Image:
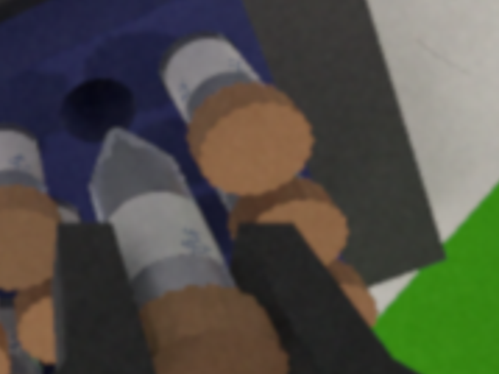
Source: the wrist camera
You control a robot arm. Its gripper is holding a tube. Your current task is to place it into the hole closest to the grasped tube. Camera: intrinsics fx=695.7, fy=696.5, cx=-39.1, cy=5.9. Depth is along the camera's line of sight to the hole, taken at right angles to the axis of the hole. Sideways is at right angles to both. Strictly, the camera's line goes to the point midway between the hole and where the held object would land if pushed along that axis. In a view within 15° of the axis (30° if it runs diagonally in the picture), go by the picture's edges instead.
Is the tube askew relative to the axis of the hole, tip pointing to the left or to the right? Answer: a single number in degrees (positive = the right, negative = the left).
0

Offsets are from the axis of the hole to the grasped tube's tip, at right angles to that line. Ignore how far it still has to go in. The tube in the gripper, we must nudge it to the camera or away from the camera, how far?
Away from the camera, 5 mm.
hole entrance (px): [98, 111]
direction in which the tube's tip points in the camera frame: [-0.02, -0.41, 0.91]
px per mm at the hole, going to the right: 4.0
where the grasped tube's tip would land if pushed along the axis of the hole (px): [100, 94]
